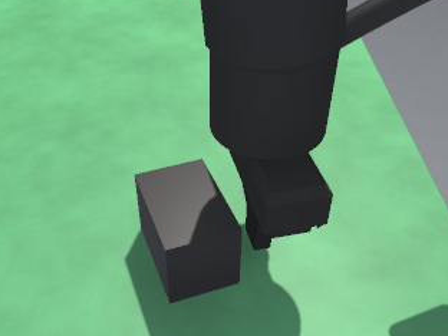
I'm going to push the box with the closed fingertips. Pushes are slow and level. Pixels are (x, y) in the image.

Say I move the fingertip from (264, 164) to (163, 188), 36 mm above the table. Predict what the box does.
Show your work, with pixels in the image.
In the image, it goes mostly left.
The center of mass is at (186, 228). Projected to the push's height, it's at (185, 213).
The push's line passes above the center of mass.
Pushing left, above the center of mass, turns it counterclockwise.
Answer: It slides, and turns counterclockwise by about 40° (seen from above).
